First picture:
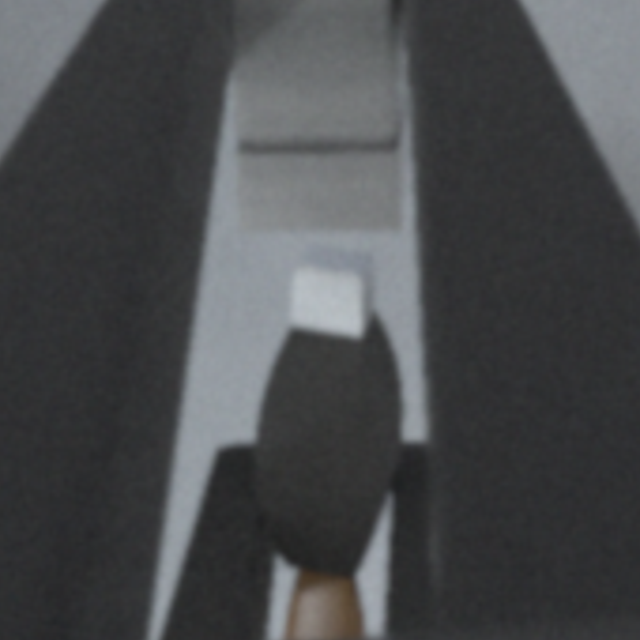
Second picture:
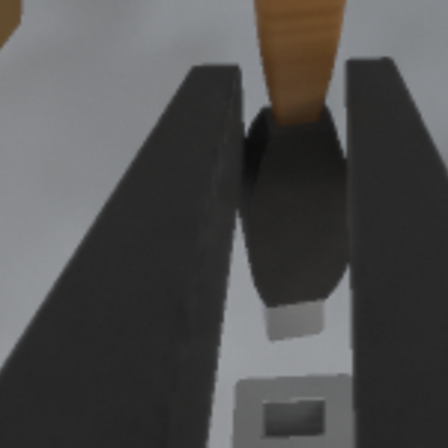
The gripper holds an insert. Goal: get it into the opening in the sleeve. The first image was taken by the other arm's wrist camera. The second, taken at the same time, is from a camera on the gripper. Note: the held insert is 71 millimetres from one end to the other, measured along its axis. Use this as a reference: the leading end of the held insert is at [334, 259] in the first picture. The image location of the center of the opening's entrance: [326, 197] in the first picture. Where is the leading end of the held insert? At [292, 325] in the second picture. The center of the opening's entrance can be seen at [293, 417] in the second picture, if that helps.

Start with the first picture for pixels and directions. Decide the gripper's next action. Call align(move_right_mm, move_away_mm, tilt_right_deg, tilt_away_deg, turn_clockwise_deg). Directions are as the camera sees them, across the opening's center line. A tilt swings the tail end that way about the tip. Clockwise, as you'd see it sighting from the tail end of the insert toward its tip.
align(-0.4, -4.6, 3, -1, 11)

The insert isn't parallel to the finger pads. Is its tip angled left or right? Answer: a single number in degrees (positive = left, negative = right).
-4

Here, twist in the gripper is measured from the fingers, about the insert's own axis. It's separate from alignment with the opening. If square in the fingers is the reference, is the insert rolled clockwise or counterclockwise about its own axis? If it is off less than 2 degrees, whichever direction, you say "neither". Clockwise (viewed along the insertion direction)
Counterclockwise
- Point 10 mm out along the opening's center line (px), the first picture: [331, 317]
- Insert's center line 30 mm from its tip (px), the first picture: [326, 592]
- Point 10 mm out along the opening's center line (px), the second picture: [289, 346]
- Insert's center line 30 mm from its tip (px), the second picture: [298, 88]
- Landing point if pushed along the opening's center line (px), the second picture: [295, 380]
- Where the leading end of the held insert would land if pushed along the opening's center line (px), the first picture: [330, 168]
